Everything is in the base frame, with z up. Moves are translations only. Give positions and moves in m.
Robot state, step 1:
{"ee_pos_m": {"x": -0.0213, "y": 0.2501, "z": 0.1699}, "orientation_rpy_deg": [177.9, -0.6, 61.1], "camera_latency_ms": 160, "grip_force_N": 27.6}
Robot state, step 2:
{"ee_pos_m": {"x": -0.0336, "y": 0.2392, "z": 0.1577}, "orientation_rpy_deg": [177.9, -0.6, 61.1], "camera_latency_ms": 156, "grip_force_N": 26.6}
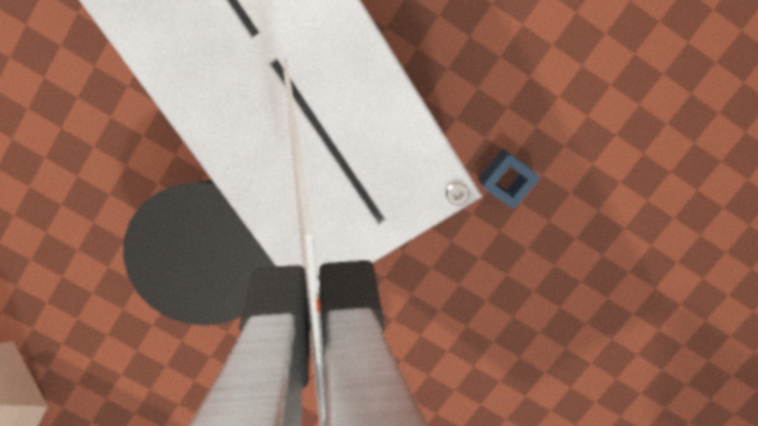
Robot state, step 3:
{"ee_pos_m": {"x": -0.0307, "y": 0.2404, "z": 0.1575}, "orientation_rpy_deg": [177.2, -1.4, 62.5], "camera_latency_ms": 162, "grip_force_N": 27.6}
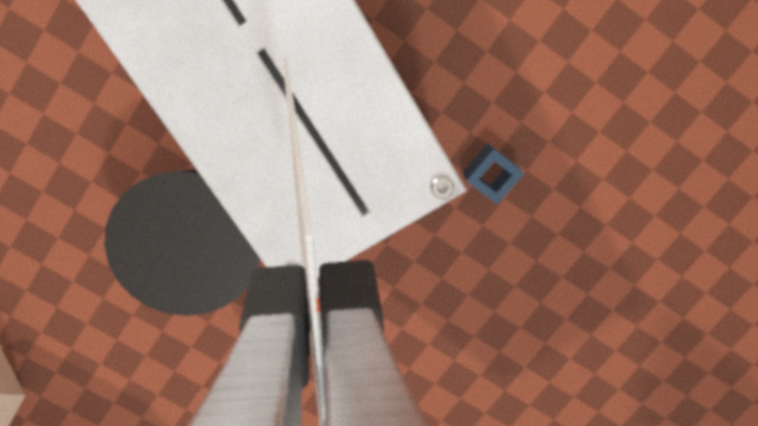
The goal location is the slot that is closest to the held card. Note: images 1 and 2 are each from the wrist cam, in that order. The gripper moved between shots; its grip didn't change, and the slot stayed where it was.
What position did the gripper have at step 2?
{"x": -0.0336, "y": 0.2392, "z": 0.1577}
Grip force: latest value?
27.6 N
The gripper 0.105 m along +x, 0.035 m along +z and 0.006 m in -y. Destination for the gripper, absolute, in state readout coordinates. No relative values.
{"x": 0.0743, "y": 0.2344, "z": 0.1925}
